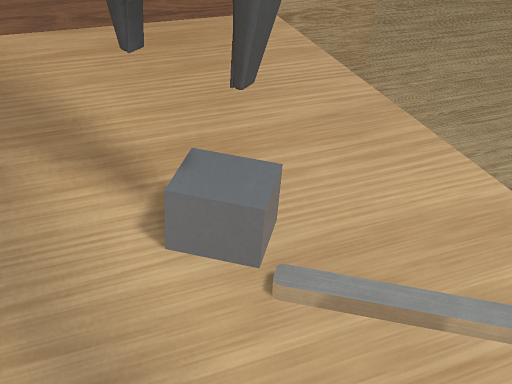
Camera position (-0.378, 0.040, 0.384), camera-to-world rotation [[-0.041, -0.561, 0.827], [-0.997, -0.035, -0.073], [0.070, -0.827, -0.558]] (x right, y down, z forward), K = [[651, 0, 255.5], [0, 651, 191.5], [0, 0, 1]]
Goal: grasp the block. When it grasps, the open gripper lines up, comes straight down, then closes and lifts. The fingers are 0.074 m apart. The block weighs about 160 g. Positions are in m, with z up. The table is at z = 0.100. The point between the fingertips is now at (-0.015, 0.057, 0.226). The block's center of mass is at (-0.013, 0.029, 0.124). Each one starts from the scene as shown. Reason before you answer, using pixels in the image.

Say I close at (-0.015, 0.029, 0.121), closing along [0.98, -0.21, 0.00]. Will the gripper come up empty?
Open fingertips: (211, 244) and (234, 182)
Their height above the table: 0.021 m
Way in: clear.
The fingers overlap it by 0.027 m from their tips.
Width at the pads: 0.057 m
Once gripped, the pads press on it head-on.
Weight: about 160 g
Center of mass: (224, 206), 0.000 m horizontally from the middle of where it's gripped
The pads can hold that.
Answer: No

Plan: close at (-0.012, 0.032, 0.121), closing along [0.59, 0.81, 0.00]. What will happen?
Open fingertips: (178, 190) and (264, 230)
Their height above the table: 0.021 m
Way in: a finger hits the block at (271, 194).
Answer: A finger hits the block on the way in.

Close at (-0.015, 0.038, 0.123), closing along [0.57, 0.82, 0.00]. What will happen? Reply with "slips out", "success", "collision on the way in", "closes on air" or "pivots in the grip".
Open fingertips: (168, 190) and (256, 228)
Their height above the table: 0.023 m
Way in: a finger hits the block at (266, 194).
Answer: collision on the way in

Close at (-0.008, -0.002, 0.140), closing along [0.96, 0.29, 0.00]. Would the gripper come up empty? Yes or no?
Open fingertips: (252, 156) and (290, 215)
Their height above the table: 0.040 m
Way in: clear.
The fingers overlap it by 0.008 m from their tips.
They meet a corner or a slope.
That's too steep for friction to hold.
Answer: Yes

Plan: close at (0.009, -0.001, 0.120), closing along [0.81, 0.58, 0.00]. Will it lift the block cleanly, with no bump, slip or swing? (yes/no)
Open fingertips: (235, 170) and (299, 219)
Their height above the table: 0.020 m
Way in: clear.
The fingers overlap it by 0.028 m from their tips.
They meet a corner or a slope.
That's too steep for friction to hold.
Answer: no
